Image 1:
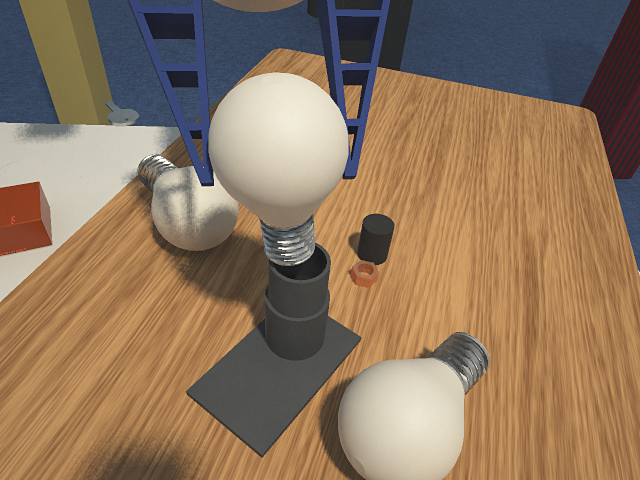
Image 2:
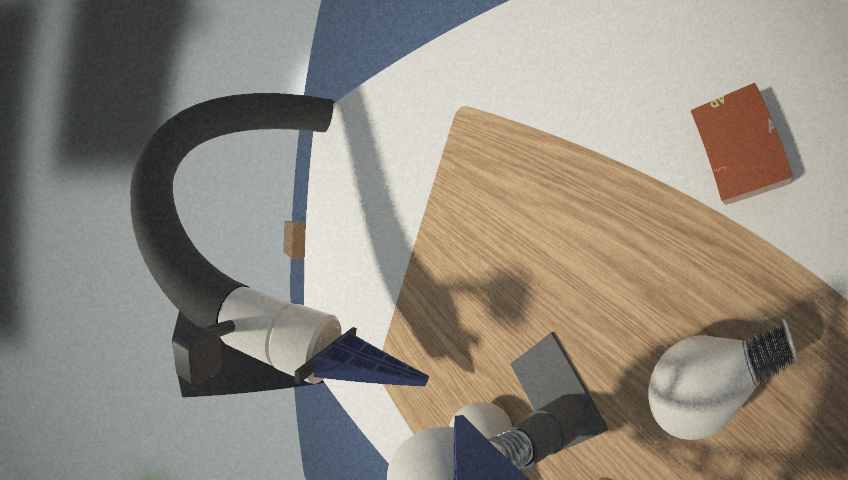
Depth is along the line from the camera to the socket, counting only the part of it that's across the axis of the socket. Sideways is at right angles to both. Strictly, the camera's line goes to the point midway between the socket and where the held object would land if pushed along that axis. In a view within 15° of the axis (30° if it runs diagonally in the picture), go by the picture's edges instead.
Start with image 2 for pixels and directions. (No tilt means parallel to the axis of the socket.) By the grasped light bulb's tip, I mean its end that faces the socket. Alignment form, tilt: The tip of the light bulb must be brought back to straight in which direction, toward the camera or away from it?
The tip must be brought back 5° toward the camera.
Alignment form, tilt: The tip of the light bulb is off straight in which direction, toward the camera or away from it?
The tip is off straight by 5° away from the camera.
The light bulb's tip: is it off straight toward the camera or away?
Away, by 5°.
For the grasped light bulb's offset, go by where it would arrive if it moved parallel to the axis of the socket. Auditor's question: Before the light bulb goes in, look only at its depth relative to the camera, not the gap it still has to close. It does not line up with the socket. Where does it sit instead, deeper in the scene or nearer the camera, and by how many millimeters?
Nearer the camera, 5.9 mm
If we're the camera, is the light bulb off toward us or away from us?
toward us
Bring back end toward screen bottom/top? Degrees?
Toward screen bottom, 4°
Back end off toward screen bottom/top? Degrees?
Toward screen top, 4°
